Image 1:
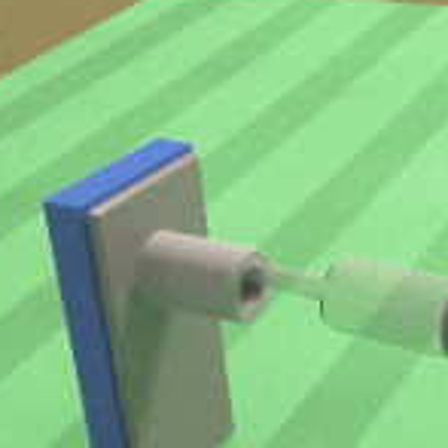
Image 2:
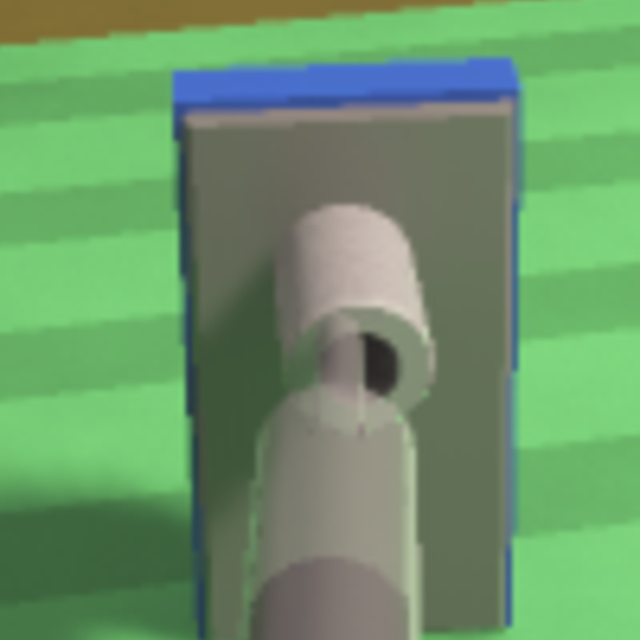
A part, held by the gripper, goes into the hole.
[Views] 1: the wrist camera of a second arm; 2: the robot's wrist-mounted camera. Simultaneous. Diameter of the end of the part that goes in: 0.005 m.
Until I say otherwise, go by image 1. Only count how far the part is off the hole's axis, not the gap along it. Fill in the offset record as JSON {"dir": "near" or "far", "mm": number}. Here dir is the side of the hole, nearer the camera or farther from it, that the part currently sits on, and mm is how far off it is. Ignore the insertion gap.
{"dir": "near", "mm": 4}
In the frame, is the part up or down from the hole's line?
It's up from the line in the frame.
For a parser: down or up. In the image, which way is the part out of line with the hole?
up
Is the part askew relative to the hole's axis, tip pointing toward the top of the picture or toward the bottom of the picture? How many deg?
2 degrees up
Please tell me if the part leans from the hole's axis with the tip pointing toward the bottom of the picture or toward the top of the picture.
up
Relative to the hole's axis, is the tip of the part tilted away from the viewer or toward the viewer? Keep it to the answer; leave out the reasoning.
away
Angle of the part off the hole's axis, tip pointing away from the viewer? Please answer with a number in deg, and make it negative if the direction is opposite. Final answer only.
4
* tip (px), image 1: [246, 269]
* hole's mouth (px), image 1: [252, 286]
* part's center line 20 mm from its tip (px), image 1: [330, 290]
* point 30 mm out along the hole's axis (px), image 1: [384, 313]
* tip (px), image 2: [339, 332]
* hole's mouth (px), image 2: [359, 369]
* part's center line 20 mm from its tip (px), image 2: [336, 437]
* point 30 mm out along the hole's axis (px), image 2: [386, 538]
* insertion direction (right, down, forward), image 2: [-0.06, -0.40, 0.91]
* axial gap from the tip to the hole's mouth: 1 mm
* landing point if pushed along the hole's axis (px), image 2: [339, 329]
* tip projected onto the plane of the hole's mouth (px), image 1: [244, 269]
